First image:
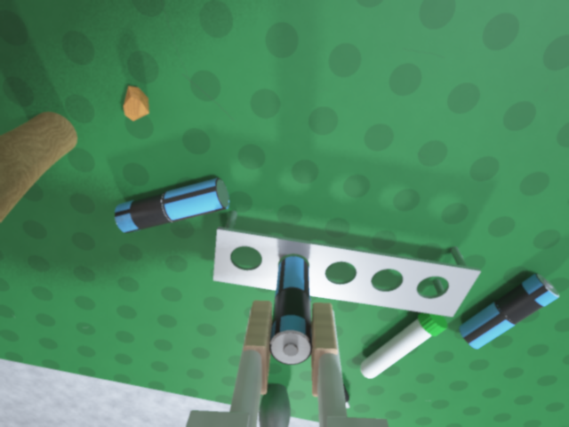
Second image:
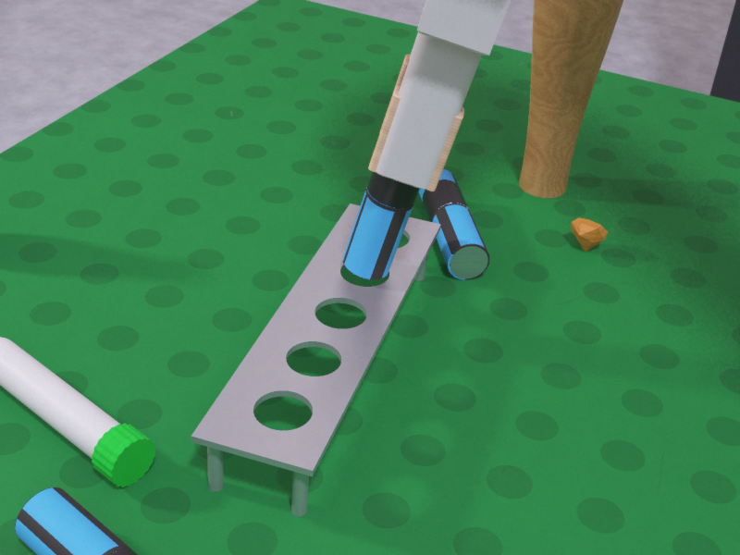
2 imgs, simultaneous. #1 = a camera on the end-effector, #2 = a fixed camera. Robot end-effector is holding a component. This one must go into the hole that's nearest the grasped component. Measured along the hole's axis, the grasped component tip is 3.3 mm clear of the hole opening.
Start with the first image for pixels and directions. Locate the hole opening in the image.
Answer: (293, 266)
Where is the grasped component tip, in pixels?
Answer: (293, 269)
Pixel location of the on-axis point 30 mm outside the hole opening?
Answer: (292, 304)
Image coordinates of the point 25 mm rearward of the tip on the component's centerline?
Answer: (292, 294)
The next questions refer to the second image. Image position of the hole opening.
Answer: (365, 272)
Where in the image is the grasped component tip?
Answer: (365, 265)
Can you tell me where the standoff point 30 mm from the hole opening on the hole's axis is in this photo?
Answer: (370, 205)
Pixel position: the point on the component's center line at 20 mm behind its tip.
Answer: (380, 223)
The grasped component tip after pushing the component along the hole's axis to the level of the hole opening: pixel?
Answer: (364, 272)
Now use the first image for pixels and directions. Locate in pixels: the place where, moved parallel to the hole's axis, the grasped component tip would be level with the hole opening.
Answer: (293, 266)
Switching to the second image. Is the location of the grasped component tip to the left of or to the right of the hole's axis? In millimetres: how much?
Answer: 0 mm
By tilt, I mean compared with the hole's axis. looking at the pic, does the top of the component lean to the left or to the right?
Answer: right
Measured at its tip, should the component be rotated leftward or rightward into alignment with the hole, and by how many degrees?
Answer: Rightward, 12.2°
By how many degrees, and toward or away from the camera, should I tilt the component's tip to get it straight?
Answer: 1.7 degrees, toward the camera.
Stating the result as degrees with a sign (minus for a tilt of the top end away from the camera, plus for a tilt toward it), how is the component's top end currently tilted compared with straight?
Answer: +1.7°
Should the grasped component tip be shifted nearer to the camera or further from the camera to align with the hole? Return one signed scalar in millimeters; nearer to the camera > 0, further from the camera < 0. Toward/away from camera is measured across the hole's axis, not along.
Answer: 0
